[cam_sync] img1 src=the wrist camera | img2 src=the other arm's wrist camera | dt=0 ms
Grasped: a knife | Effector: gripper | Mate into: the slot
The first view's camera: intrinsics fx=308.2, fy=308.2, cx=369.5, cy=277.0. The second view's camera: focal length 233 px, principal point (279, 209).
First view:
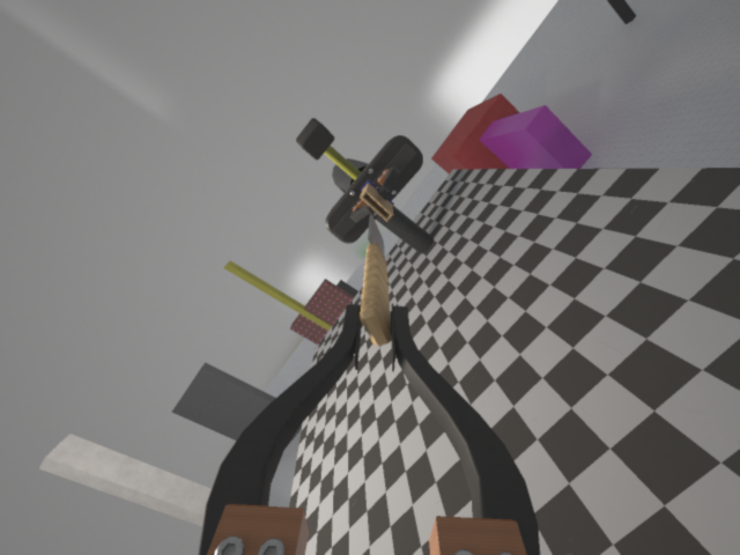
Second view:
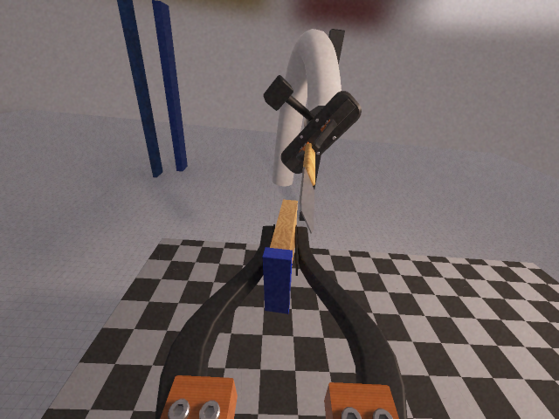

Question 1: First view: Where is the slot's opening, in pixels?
(376, 206)

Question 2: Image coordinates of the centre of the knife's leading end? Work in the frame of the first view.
(377, 226)

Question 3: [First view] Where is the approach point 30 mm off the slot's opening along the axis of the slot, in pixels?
(376, 214)

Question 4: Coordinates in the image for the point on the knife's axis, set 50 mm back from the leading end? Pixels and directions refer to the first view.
(376, 245)

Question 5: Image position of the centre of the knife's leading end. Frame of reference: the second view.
(306, 222)

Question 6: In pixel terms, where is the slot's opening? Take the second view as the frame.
(289, 222)

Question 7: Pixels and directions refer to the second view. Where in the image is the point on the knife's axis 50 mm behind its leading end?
(308, 189)

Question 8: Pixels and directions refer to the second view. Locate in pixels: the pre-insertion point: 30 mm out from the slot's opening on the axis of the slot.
(294, 198)

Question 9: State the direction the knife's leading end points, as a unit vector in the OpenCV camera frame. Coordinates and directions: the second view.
[-0.13, 0.53, -0.84]

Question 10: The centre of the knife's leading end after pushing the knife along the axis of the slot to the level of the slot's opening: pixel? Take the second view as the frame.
(305, 236)

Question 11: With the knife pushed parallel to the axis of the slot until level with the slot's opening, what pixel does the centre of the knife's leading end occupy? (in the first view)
(377, 221)

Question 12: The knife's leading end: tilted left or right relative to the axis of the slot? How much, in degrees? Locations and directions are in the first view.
left, 1 degree

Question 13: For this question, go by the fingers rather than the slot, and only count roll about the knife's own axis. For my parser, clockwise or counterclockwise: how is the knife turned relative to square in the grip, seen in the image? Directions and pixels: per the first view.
counterclockwise

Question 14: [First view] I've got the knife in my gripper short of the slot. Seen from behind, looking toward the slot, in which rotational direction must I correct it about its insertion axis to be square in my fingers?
Clockwise

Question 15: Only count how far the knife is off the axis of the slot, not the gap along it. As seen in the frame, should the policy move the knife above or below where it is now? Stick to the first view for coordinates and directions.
Above

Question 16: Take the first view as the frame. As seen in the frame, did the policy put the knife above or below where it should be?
Below

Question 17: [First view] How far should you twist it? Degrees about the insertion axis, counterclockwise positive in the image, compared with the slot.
+25

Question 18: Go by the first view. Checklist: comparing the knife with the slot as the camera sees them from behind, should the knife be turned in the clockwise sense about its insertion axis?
No

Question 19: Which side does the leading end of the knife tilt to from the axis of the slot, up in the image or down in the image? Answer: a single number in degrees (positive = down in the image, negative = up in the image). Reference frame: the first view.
1
